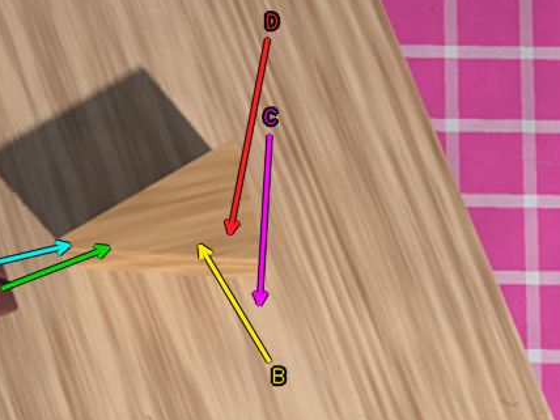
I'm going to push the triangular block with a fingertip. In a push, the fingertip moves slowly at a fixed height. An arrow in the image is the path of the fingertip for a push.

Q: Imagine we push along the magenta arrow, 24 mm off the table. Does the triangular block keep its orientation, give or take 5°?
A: No.
